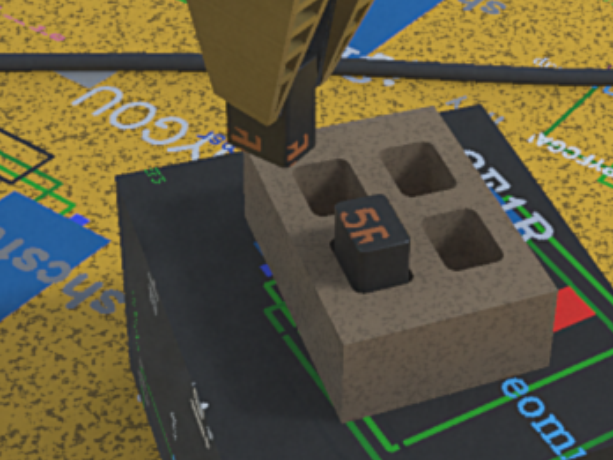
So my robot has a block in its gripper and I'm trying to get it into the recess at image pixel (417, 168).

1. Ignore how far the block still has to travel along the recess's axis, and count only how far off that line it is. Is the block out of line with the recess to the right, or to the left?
left

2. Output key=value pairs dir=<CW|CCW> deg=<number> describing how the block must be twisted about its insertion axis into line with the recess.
dir=CW deg=36

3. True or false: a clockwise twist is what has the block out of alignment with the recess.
False

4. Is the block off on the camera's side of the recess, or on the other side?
the camera's side
